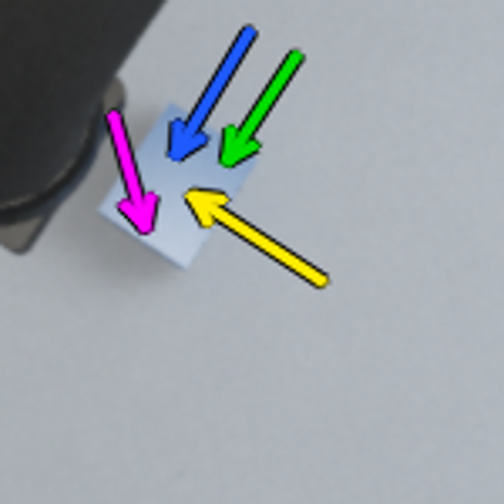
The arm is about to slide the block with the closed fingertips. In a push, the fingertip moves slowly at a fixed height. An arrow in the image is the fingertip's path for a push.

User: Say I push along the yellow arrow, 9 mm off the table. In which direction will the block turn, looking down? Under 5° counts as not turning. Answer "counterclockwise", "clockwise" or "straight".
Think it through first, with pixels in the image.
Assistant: The push goes from (321, 281) to (192, 196).
In the image, it goes mostly left.
The center of mass is at (177, 186).
The push's line passes through the center of mass.
Pushing left, through the center of mass, slides it with almost no turn.
Answer: straight
